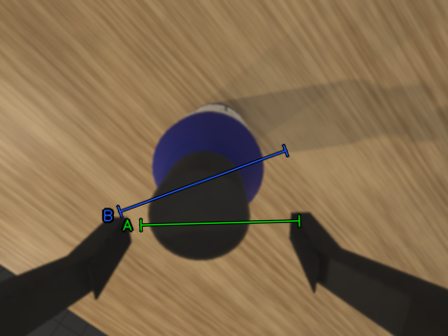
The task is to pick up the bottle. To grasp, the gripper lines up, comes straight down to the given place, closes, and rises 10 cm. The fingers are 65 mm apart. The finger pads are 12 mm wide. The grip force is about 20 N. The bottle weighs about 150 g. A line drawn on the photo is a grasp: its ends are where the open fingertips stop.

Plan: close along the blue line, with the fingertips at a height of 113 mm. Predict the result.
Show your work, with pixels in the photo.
Open fingertips: (119, 211) and (285, 150)
Way in: clear.
The fingers overlap it by 23 mm from their tips.
Width at the pads: 28 mm
Once gripped, the pads press on it head-on.
Weight: about 150 g
Center of mass: (212, 150), 2 mm horizontally from the middle of where it's gripped
The pads can hold that.
Answer: It's held firmly, and lifts cleanly.
